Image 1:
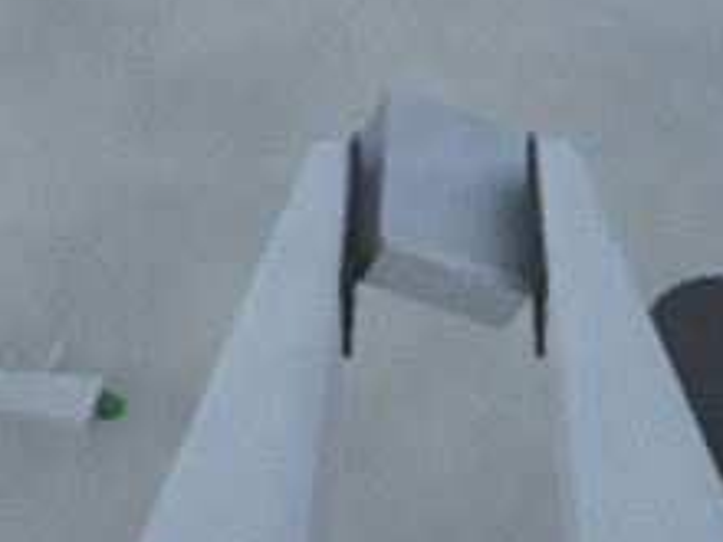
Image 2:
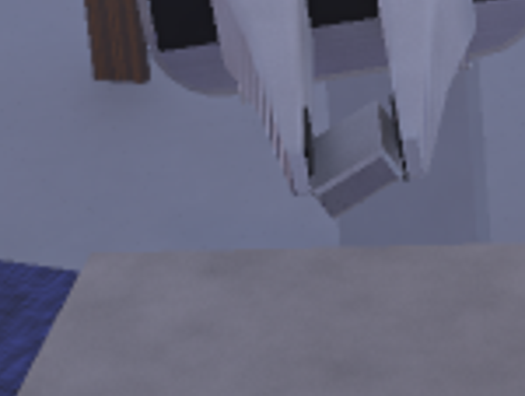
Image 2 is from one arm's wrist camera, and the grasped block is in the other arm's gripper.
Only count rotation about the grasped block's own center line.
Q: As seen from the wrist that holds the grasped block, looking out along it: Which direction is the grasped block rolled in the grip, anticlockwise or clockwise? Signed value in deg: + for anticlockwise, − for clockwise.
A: -25
